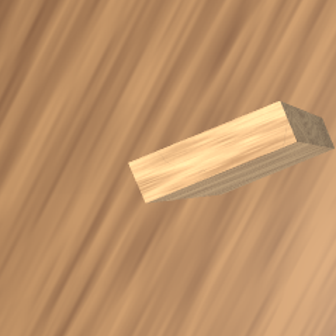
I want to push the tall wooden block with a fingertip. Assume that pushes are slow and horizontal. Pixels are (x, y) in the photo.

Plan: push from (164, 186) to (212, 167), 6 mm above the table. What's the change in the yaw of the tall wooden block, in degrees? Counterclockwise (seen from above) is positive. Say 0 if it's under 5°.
0
